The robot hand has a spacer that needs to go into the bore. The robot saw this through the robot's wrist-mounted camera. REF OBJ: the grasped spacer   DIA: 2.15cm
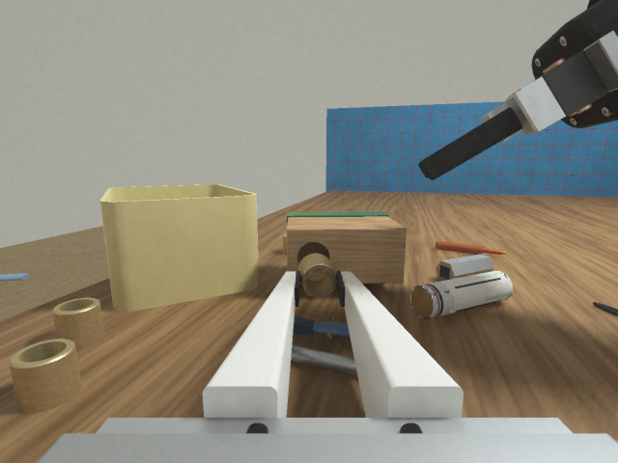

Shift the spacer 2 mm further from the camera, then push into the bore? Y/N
No. That move goes the wrong way. Swing the spacer's back end 4° to the left and 3° nearer to the camera, pivoting on its leading end. Move the spacer 2 mm nearer to the camera. Then slide it straight in.

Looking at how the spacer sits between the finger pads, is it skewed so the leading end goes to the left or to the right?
left
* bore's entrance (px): (313, 257)
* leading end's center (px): (315, 269)
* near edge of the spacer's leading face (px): (312, 253)
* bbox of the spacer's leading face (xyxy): [298, 253, 331, 284]
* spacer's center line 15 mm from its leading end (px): (318, 278)
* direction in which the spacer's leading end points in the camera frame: [-0.11, -0.25, 0.96]
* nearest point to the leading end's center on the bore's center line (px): (315, 266)
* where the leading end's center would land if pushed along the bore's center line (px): (313, 260)
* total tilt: 5°
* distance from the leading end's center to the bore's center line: 2 mm
